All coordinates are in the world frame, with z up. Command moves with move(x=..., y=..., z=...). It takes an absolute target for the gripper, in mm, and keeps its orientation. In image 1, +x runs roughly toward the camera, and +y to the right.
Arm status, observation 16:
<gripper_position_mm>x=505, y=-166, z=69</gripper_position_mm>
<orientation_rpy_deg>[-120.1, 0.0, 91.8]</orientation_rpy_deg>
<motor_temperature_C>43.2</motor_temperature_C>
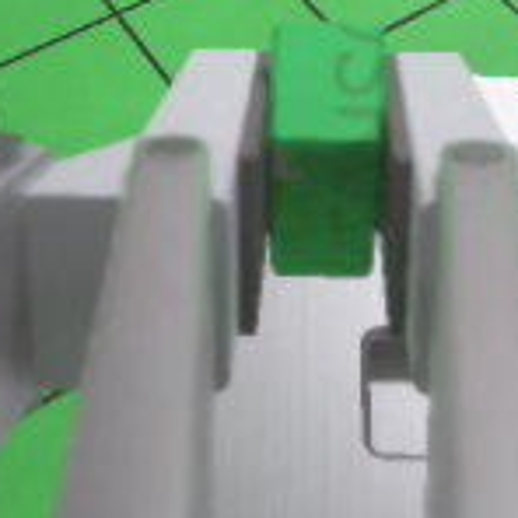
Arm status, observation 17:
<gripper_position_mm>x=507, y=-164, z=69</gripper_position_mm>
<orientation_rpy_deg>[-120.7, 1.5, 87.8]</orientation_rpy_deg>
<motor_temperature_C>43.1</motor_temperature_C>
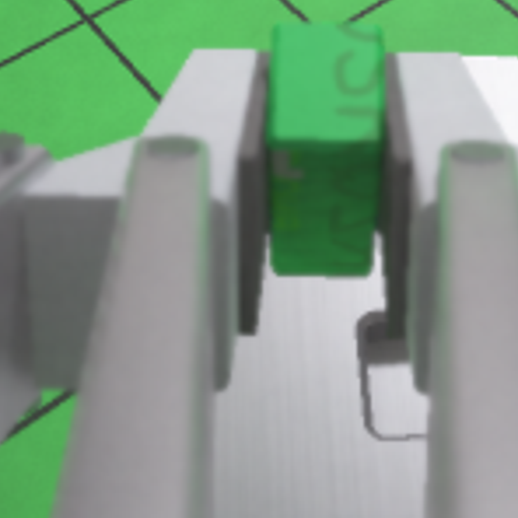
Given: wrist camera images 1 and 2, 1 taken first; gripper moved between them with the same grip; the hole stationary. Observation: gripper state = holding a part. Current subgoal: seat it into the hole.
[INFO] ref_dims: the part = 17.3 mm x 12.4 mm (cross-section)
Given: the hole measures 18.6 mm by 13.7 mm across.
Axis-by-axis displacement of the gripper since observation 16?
x=2, y=2, z=0
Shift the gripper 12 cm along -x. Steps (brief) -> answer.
Now at x=507, y=-164, z=69
Move by x=-120, y=0, z=0
x: 507 - 120 = 387
y: -164 + 0 = -164
z: 69 + 0 = 69
Final answer: move(x=387, y=-164, z=69)
